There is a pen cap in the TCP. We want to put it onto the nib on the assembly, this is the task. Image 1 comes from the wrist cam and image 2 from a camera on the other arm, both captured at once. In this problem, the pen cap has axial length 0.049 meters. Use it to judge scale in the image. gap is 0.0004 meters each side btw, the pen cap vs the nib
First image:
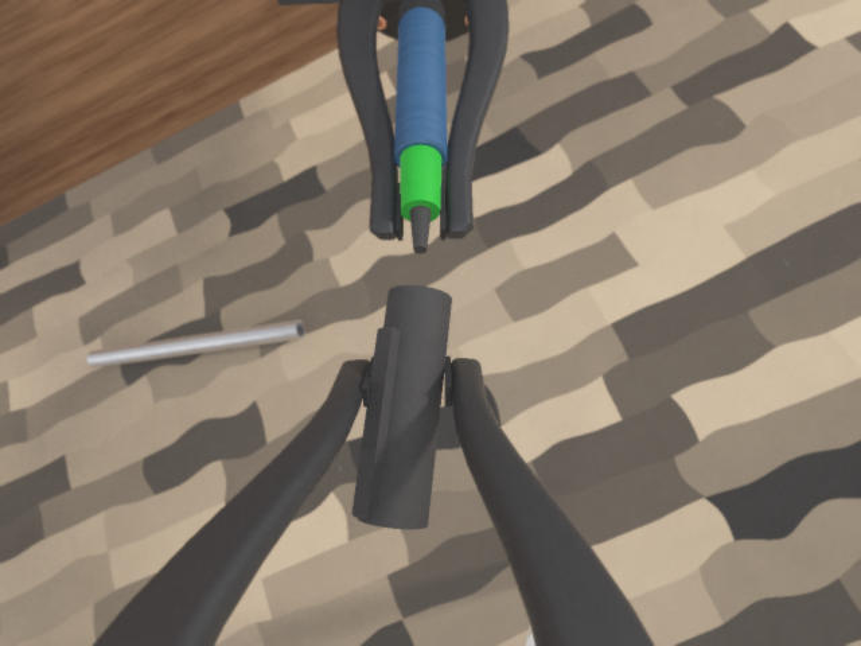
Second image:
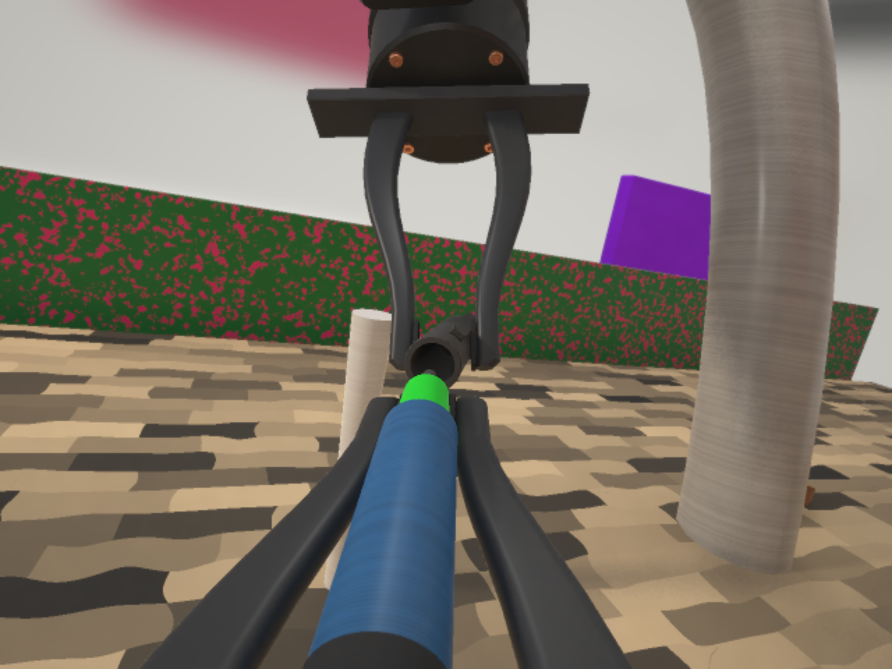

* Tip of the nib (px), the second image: (429, 375)
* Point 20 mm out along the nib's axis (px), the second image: (434, 347)
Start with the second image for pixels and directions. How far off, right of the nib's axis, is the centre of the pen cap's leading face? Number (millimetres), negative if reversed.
0.2
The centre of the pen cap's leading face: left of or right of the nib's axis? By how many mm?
Right, 0.2 mm
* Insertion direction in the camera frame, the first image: [0.00, -0.93, 0.38]
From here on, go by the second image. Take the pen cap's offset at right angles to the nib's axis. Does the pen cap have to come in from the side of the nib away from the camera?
Yes
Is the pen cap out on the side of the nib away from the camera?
Yes
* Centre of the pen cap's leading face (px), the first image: (420, 295)
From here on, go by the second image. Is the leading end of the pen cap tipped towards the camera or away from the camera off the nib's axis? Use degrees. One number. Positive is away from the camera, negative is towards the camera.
-8
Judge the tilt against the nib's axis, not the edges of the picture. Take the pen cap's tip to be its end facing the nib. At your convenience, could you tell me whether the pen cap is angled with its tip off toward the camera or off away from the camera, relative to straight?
Toward
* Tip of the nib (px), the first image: (420, 250)
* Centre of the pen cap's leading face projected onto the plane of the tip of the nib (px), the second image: (429, 381)
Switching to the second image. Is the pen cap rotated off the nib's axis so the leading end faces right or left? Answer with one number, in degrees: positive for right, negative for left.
-8
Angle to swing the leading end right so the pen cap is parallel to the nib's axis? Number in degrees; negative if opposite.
8
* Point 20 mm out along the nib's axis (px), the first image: (419, 328)
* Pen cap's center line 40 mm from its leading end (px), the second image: (454, 340)
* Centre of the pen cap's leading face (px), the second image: (432, 364)
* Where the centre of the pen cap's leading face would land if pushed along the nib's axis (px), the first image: (420, 253)
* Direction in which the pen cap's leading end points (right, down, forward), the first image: [0.11, -0.97, 0.22]
